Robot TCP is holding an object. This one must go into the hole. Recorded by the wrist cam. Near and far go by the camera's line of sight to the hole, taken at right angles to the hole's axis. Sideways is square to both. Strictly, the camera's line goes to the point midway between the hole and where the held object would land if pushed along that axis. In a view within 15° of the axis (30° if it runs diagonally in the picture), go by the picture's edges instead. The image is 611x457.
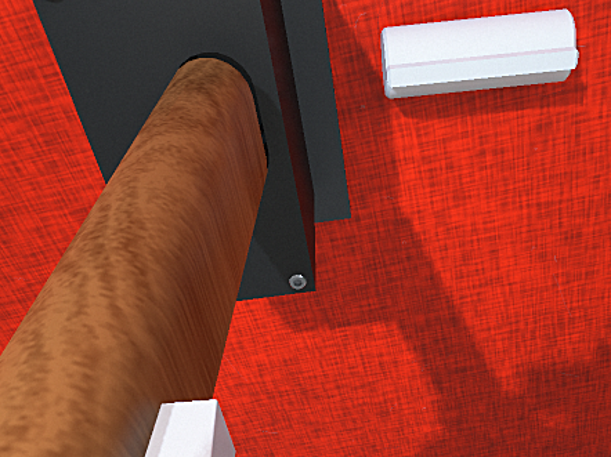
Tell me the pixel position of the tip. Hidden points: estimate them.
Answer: (220, 134)
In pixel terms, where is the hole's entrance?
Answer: (222, 126)
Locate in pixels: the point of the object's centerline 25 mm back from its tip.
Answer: (204, 174)
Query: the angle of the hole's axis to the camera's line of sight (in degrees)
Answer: 23
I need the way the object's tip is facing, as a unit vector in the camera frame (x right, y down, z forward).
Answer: [0.01, -0.68, 0.73]
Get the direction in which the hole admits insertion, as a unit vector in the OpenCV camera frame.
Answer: [-0.06, -0.68, 0.73]
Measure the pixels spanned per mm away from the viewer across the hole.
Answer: 3.4
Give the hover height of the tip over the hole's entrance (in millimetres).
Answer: 10.7
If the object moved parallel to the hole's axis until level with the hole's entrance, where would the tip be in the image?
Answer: (223, 119)
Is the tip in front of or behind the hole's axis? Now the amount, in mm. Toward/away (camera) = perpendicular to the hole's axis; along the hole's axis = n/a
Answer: 2.3 mm in front
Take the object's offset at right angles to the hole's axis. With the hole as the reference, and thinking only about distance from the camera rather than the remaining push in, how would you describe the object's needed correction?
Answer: Further from the camera
